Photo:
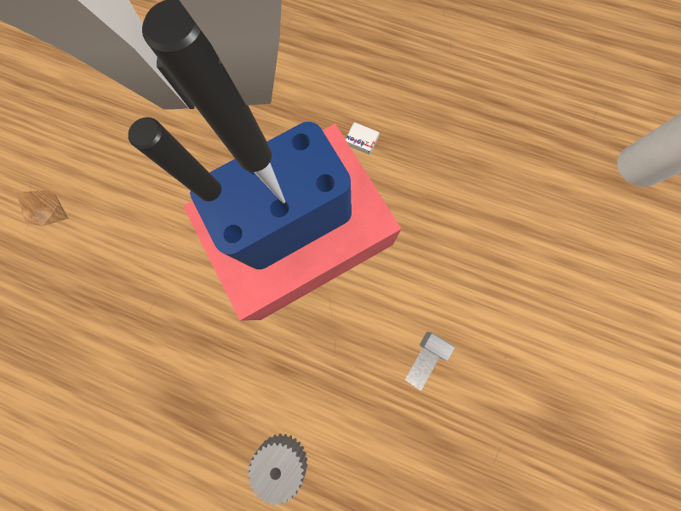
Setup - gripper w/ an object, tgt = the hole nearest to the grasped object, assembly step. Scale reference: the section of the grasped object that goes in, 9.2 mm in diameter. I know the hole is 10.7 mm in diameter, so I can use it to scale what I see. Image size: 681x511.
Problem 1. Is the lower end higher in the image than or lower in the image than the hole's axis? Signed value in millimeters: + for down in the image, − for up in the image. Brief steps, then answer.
Lower end at (283, 201), hole at (279, 208)
Gap along the axis ≈ 4.2 mm
Pushed straight in, it lands at (285, 204)
Its miss has a component of 3.9 px up in the image
Scale that way ≈ 1.7 px/mm
Offset = 3.9 / 1.7 = 2.3 mm
=> -2.3
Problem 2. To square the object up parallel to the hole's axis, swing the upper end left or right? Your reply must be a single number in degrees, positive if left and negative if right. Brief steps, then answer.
Lower end at (283, 201)
50 mm back along its center line: (256, 158)
If it were straight, that would be at (257, 159)
The difference has a component of 1.4 px left
At about 2.45 px/mm, that's 1.4 / 2.45 = 0.6 mm
Its upper end leans asin(0.6 / 50) = 1° that way, so its lower end points right
=> -1
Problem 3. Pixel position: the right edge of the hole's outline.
(288, 208)
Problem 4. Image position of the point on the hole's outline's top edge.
(279, 199)
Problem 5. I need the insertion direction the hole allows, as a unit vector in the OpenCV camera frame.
[0.04, 0.18, 0.98]
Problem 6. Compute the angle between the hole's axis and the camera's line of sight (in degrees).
23
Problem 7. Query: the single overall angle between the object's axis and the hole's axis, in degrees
1
